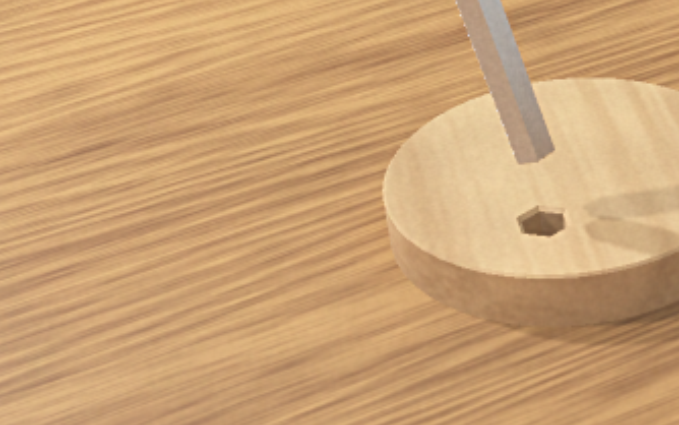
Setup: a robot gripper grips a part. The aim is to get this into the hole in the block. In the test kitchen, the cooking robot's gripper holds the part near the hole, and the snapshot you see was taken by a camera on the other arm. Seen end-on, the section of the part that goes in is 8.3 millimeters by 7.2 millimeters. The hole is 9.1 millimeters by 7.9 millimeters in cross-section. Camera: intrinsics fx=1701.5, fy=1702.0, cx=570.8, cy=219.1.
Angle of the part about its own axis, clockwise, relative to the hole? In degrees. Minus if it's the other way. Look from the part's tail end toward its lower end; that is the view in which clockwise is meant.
0

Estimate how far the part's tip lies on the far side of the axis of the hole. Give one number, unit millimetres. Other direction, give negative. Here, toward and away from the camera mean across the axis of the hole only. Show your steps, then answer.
Lower end at (535, 155), hole at (544, 220)
Gap along the axis ≈ 12.3 mm
Pushed straight in, it lands at (541, 211)
Its miss has a component of 9.1 px away from the camera
Scale that way ≈ 2.99 px/mm
Offset = 9.1 / 2.99 = 3.0 mm
So: 3.0

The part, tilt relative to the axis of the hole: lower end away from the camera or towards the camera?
towards

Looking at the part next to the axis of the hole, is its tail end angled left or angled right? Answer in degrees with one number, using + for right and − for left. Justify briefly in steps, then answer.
Lower end at (535, 155)
30 mm back along its center line: (479, 4)
If it were straight, that would be at (520, 5)
The difference has a component of 40.7 px left
At about 5.81 px/mm, that's 40.7 / 5.81 = 7.0 mm
Its tail end leans asin(7.0 / 30) = 13° that way, so its lower end points right
So: -13
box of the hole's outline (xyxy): [521, 208, 567, 233]
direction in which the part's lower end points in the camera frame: [0.32, 0.86, 0.41]
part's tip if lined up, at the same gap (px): (538, 163)
